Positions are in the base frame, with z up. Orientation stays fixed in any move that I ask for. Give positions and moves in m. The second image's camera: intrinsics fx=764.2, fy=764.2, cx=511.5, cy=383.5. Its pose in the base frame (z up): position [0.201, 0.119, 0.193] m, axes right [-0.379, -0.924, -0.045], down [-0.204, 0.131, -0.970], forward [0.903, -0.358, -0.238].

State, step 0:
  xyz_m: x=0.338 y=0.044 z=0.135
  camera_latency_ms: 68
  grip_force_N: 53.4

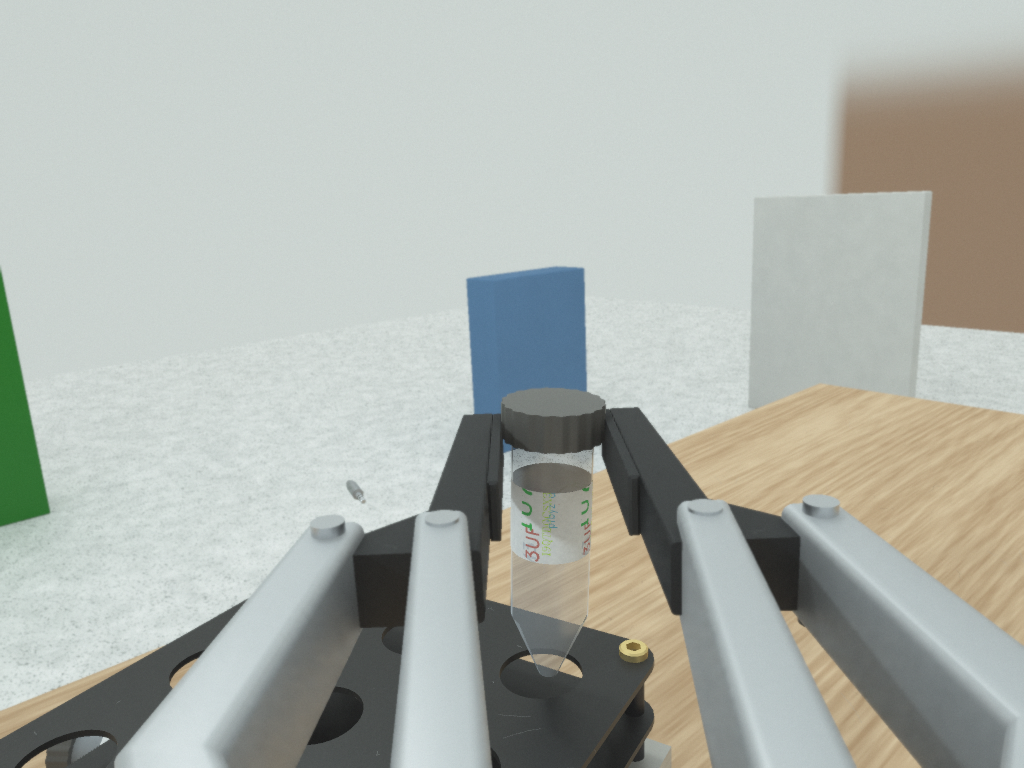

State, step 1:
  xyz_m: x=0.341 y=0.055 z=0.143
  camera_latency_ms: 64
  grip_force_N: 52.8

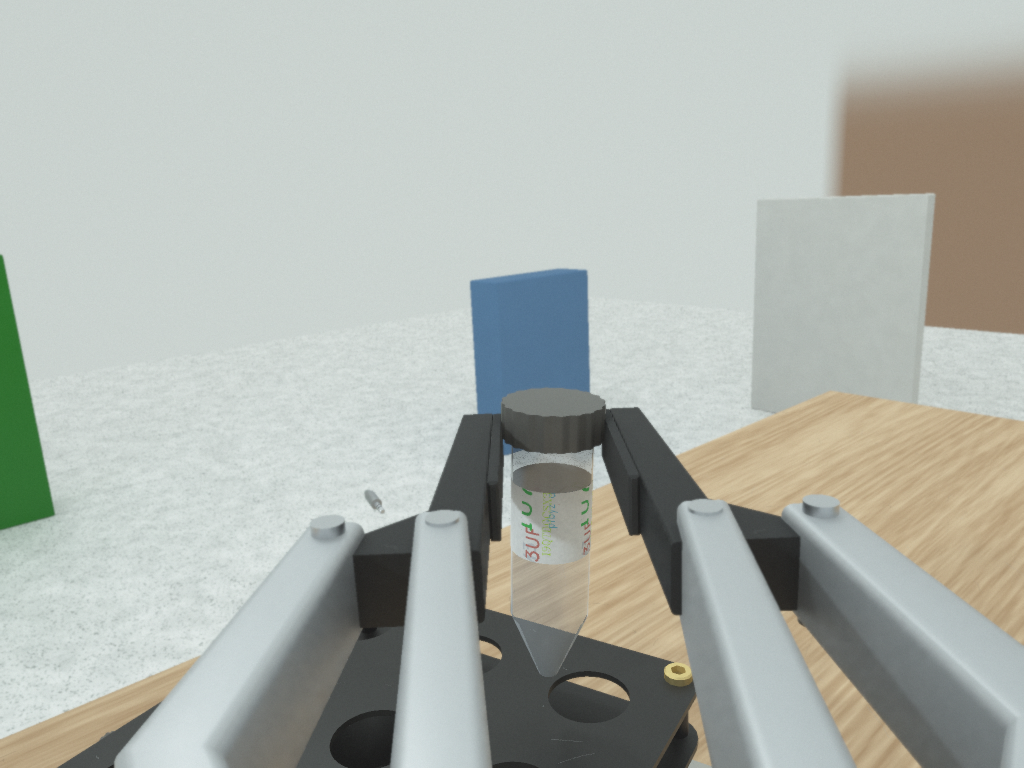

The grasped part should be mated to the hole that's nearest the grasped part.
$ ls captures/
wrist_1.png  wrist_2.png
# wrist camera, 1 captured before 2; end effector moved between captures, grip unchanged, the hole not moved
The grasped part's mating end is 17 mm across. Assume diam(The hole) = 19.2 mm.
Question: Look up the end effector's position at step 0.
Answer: x=0.338 y=0.044 z=0.135
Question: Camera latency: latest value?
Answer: 64 ms
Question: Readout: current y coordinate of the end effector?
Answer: 0.055 m
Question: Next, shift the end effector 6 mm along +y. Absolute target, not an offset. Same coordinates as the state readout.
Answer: x=0.341 y=0.061 z=0.143
